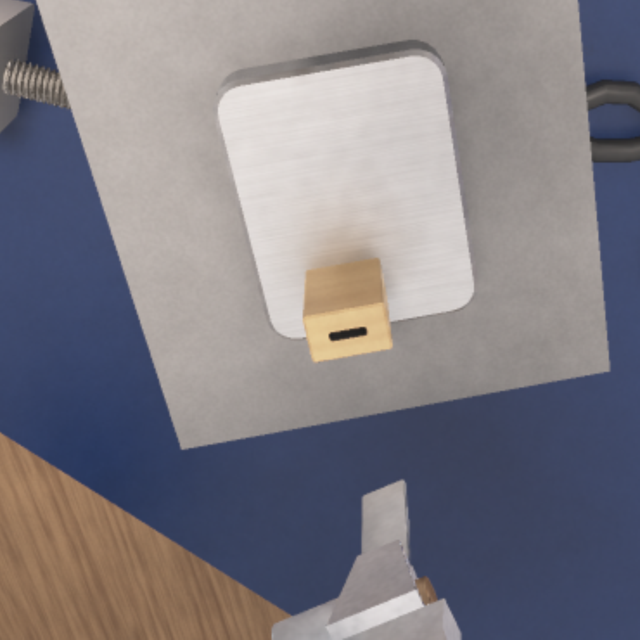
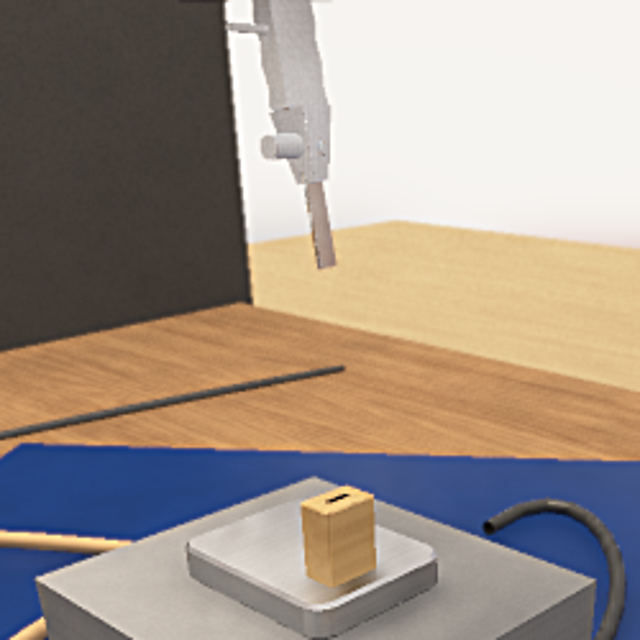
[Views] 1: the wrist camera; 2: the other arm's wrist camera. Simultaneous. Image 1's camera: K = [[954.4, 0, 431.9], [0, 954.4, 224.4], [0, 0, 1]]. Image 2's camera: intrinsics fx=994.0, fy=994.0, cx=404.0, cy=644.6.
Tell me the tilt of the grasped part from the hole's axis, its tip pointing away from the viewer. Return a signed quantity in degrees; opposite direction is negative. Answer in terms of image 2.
-8

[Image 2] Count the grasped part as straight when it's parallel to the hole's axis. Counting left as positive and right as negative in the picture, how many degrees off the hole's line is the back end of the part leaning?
7°

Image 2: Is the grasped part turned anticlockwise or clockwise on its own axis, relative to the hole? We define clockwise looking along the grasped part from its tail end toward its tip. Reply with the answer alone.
Anticlockwise

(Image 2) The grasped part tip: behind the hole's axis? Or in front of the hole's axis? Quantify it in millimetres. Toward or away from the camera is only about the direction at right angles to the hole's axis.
6 mm behind

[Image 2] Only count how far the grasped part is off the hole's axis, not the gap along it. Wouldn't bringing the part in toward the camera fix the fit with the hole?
Yes
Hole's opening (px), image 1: (348, 334)
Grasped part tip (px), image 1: (384, 490)
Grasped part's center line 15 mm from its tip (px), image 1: (385, 562)
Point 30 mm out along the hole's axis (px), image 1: (351, 444)
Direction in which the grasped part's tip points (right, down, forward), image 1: [-0.06, -0.24, 0.97]
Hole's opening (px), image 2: (337, 498)
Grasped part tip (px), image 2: (327, 267)
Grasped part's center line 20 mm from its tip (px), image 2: (308, 155)
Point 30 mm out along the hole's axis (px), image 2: (329, 357)
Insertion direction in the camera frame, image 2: [0.02, 0.86, 0.51]
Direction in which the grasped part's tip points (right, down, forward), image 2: [0.15, 0.91, 0.40]
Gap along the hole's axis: 46 mm
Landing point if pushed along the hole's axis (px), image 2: (339, 487)
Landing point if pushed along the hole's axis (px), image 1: (370, 307)

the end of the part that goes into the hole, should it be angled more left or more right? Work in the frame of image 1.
left

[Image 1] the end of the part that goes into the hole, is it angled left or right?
right

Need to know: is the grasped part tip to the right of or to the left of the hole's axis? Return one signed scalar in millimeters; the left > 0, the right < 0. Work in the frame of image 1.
-4

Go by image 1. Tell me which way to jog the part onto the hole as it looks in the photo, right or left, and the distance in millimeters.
Left, 4 millimeters
